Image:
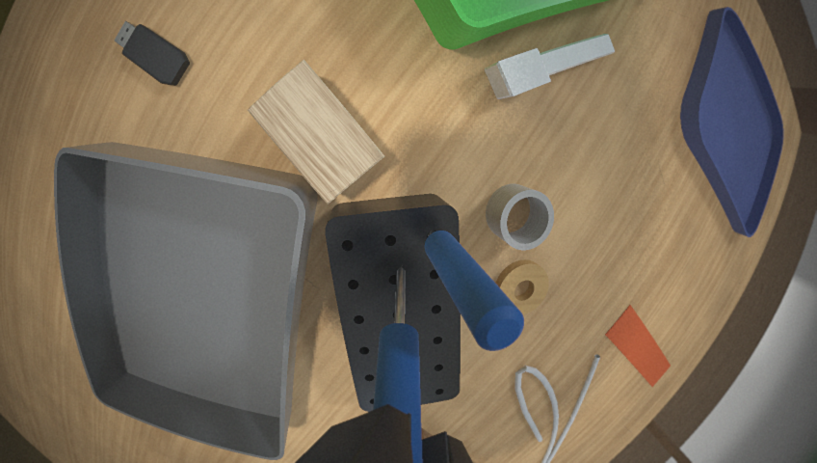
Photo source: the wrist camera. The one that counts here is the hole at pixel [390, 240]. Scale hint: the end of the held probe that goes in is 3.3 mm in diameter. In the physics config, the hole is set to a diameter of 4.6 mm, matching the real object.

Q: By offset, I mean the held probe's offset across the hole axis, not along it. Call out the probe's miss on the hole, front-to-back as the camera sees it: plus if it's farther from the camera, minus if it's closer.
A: +8.7 mm
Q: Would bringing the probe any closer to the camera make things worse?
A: No
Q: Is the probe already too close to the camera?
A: No
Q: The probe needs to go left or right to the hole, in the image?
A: Left
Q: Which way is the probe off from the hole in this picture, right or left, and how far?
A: Right, 1.2 mm
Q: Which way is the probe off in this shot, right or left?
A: It's off to the right.
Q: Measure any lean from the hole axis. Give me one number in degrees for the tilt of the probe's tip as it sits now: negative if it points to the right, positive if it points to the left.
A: -11°
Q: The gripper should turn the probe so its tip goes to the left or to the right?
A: So the tip goes to the left.
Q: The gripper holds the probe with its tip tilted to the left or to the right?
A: The tip is tilted to the right.
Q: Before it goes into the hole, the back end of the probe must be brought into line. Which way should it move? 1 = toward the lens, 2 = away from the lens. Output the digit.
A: 1
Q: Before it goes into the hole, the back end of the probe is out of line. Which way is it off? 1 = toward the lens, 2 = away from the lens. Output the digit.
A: 2
